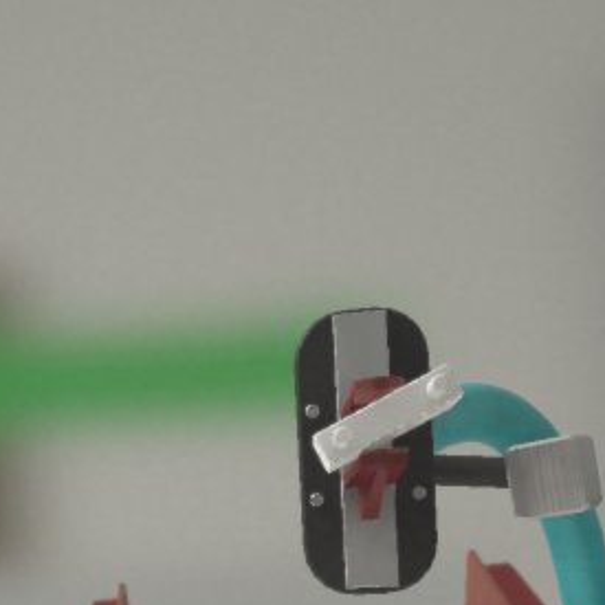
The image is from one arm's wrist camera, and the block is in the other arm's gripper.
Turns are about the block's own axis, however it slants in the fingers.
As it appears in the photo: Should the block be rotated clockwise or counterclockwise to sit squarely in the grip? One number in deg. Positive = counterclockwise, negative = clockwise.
-25

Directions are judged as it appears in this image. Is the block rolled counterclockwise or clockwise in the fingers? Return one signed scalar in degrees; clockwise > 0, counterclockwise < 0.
-25

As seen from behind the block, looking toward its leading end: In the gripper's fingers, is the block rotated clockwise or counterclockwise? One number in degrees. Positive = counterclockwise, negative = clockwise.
-25
